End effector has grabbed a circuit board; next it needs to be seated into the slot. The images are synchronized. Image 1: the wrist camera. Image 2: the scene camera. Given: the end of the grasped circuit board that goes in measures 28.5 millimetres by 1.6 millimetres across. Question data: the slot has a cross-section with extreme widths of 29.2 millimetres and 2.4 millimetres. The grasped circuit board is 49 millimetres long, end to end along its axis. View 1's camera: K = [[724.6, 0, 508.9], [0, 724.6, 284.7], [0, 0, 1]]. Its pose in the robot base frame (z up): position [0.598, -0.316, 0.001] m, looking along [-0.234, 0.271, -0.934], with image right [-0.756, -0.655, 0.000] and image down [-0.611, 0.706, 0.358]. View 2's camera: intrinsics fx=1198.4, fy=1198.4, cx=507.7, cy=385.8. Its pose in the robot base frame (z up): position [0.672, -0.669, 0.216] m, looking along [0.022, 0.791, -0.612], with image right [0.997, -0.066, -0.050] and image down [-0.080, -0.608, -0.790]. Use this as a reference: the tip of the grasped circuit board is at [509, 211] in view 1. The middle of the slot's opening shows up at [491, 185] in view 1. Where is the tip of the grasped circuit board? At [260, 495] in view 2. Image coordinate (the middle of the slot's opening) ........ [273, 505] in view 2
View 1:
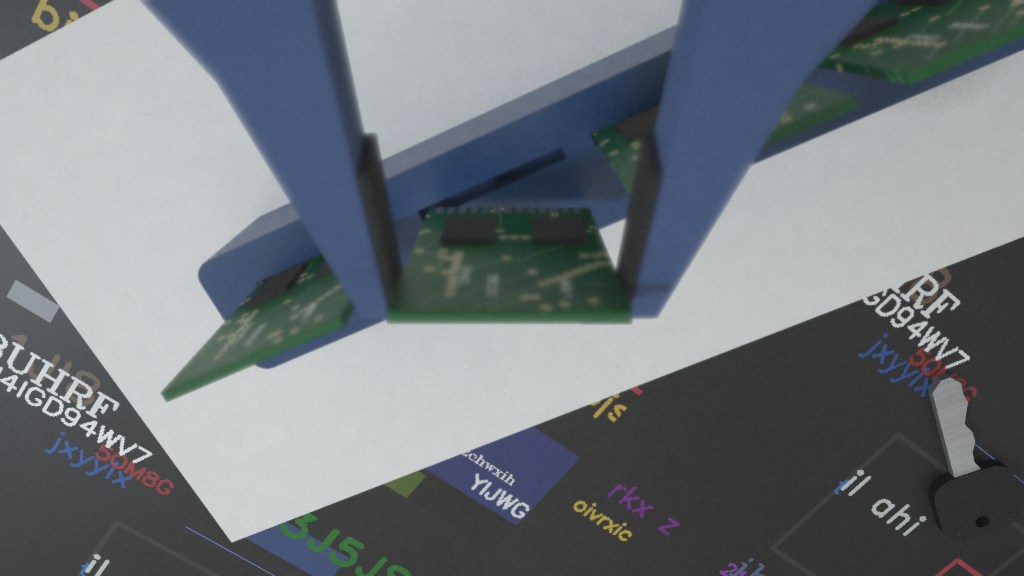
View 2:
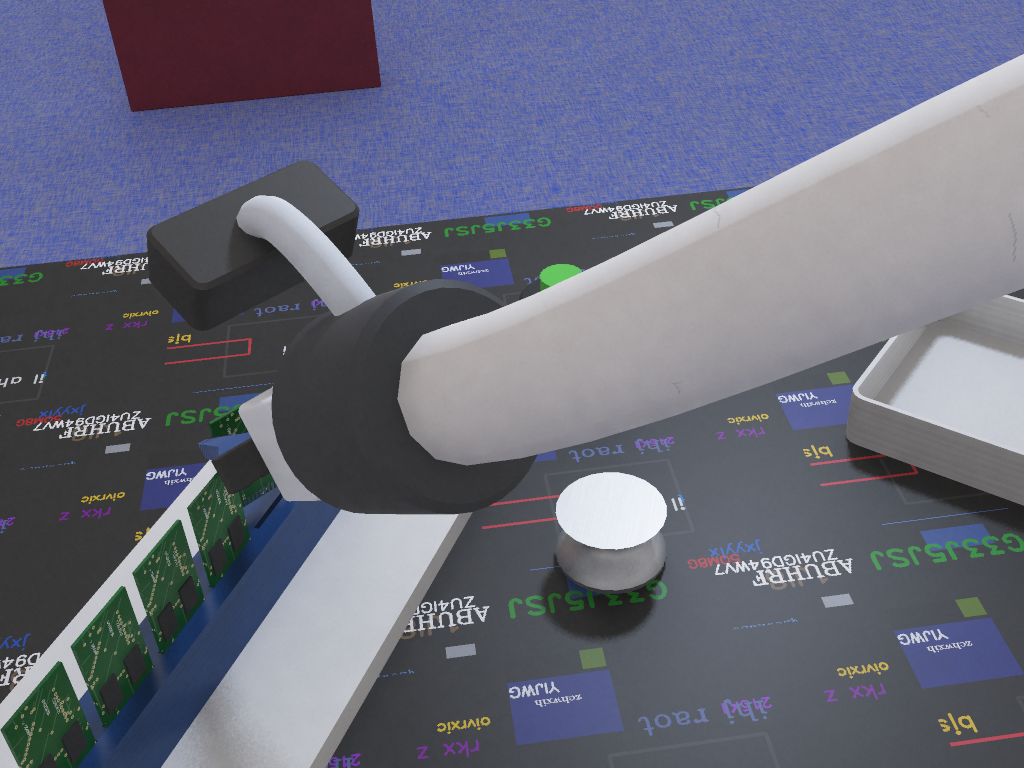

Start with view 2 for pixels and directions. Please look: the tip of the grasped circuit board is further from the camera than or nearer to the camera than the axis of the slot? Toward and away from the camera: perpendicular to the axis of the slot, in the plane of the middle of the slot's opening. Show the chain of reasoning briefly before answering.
View 2: tip at [260, 495], slot at [273, 505]
View 1: tip at [509, 211], slot at [491, 185]
Let g be the gap along the axis, d the offset away from view 2's camera, and s the offset to the right in view 2
s ≈ -4.6 mm
In view 2 it looks 5.2 mm out along the axis: 0.75 g + 0.66 d = 5.2
In view 1 it looks 4.3 mm out along the axis: 0.23 g + 0.91 d - 0.34 s = 4.3
Solving: g = 5.5 mm, d = 1.6 mm
Answer: Further
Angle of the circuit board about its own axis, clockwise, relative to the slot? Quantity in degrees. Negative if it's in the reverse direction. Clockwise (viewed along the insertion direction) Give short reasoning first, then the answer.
Across its tip, its midline runs from [232, 513] to [287, 479]
Matched to the slot, that would run from [242, 518] to [277, 474]
So it's rolled about 24° clockwise
Answer: 24
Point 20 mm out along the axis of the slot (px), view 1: [487, 214]
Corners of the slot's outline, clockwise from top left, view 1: [417, 211], [561, 146], [566, 158], [422, 222]
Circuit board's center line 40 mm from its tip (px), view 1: [509, 290]
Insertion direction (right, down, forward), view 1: [0.00, -0.36, 0.93]
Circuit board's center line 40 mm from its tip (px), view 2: [243, 423]
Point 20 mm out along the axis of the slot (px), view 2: [265, 469]
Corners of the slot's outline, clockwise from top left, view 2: [288, 482], [293, 483], [258, 528], [253, 527]
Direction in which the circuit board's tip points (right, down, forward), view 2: [0.04, 0.78, 0.62]
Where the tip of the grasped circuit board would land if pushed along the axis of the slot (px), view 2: [262, 505]
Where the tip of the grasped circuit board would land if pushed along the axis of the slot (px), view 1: [509, 203]
